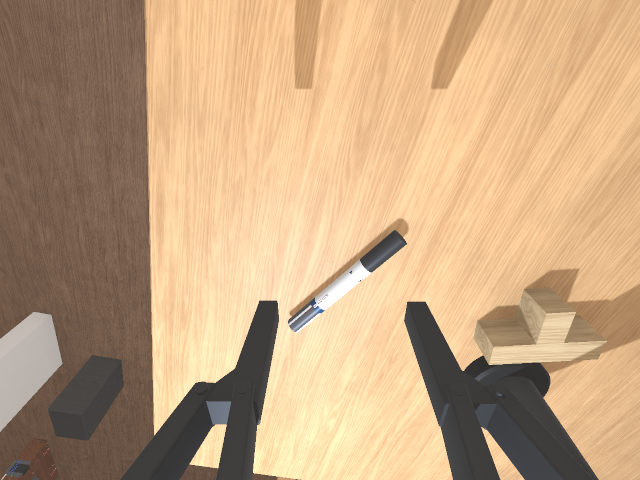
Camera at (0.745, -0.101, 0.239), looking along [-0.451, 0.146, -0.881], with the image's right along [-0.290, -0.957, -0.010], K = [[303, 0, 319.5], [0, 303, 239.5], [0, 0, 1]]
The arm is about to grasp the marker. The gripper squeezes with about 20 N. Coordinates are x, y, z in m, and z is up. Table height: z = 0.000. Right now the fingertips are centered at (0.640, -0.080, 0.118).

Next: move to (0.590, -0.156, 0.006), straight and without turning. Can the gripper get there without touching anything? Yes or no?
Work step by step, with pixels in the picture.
Path of the gripper's tip: (341, 311) to (434, 248)
Height above the table: 0.118 m to 0.006 m
After 0.132 m, a finger hits the marker at (390, 251).
Answer: No

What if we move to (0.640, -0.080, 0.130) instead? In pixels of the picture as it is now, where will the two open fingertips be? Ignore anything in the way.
(275, 328) and (411, 329)

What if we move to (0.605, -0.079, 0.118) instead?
(298, 355) and (414, 356)
